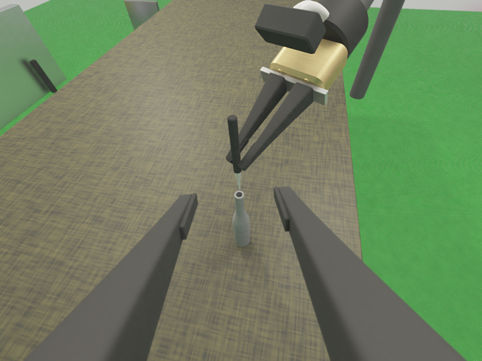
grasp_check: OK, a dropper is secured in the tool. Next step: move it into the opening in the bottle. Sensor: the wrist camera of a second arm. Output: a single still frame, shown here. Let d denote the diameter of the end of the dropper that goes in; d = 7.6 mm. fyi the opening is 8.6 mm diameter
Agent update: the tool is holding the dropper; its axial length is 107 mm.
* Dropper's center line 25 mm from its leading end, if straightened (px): (238, 176)
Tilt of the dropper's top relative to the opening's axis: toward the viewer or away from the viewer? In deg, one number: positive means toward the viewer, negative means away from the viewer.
-2
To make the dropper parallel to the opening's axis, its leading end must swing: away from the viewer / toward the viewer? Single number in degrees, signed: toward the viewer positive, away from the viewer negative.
-2
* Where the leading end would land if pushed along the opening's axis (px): (239, 194)
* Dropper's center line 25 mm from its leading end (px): (238, 176)
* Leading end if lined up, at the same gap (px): (238, 189)
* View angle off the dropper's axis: 38 degrees
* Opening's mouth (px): (239, 194)
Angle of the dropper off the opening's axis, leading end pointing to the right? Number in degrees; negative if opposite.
1
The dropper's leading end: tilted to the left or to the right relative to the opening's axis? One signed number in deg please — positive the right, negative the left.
1
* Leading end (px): (239, 189)
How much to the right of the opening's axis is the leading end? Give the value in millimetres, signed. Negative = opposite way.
1.0
